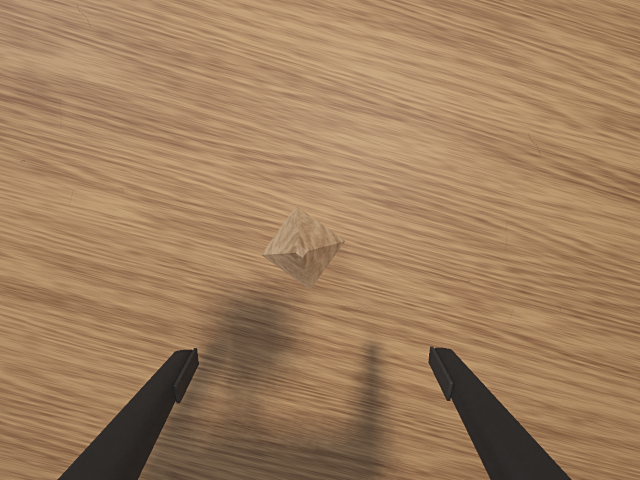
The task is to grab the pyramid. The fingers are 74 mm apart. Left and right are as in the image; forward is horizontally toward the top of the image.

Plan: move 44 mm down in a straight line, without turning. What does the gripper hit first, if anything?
Nothing
